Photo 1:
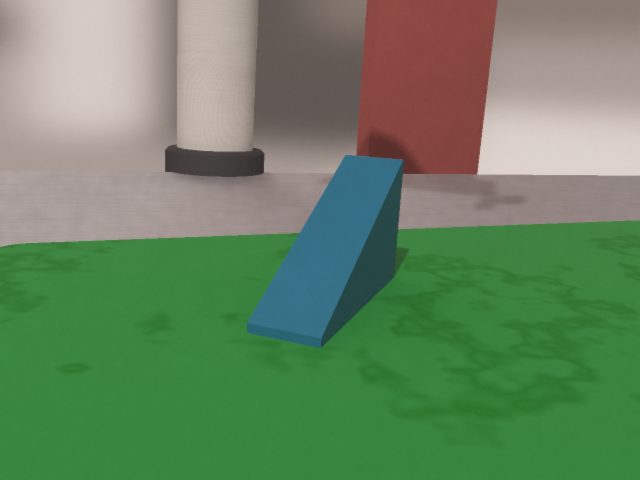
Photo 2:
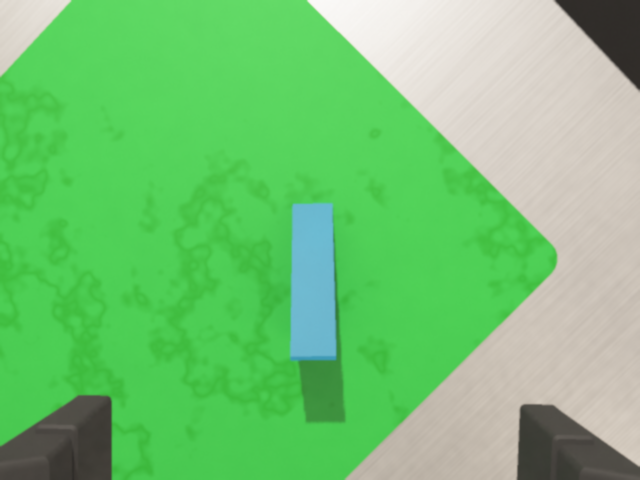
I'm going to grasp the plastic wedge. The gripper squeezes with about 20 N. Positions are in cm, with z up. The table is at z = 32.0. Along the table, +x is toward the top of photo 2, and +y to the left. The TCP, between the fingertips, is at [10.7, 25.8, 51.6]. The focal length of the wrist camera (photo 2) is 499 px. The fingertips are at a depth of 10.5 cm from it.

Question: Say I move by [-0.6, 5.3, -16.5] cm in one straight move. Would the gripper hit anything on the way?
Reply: Yes.
